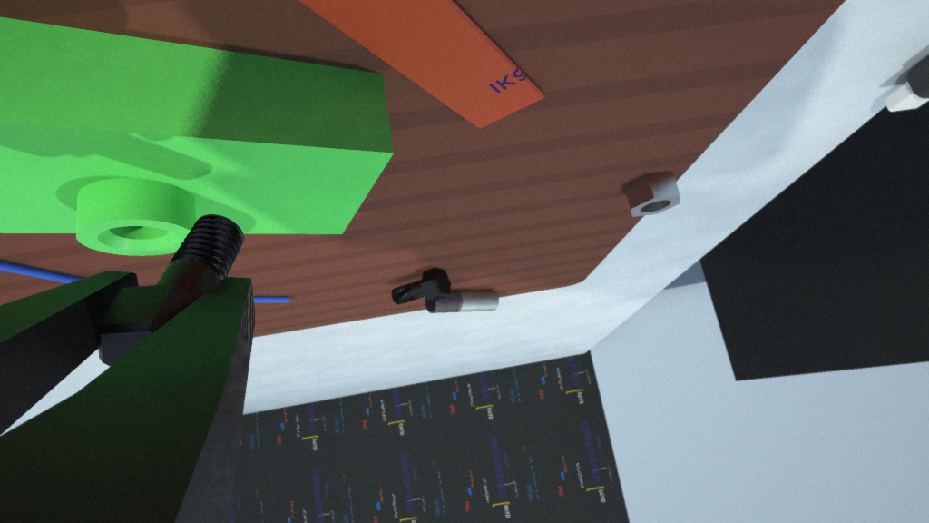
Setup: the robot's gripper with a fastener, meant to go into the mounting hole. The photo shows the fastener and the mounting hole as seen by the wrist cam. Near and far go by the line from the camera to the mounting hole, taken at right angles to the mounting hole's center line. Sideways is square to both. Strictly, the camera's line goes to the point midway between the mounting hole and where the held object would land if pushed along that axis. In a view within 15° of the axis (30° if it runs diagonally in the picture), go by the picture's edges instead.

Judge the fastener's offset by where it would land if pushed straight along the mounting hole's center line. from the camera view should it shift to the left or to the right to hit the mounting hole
to the left

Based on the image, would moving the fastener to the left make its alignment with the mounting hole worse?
No

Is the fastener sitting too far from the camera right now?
No

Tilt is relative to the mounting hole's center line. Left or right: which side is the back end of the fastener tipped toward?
Left

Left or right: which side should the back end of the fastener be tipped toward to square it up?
Right

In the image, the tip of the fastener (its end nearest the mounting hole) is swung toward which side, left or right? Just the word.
right

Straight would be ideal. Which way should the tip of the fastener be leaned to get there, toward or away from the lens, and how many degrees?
Toward the lens, 25°

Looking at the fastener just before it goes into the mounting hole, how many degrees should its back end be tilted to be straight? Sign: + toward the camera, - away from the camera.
-25°
